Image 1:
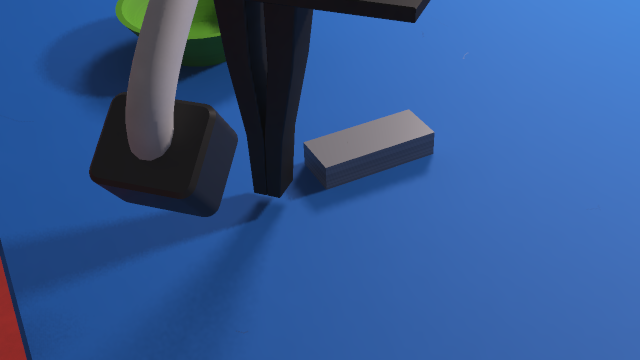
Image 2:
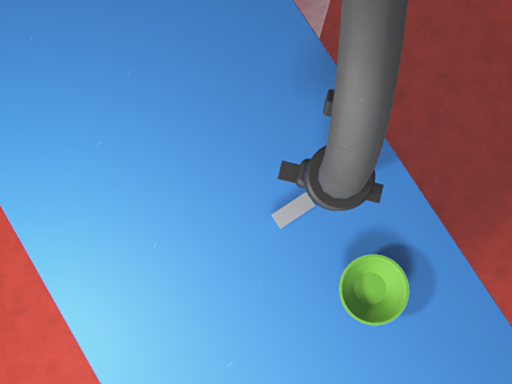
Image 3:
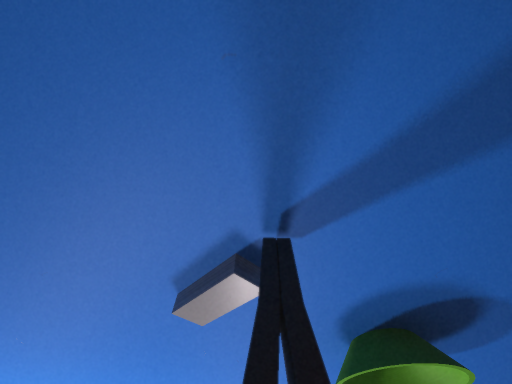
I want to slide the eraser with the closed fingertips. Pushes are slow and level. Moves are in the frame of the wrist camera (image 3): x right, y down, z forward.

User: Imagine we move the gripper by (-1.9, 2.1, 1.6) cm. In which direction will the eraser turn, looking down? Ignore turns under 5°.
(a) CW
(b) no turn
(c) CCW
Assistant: b
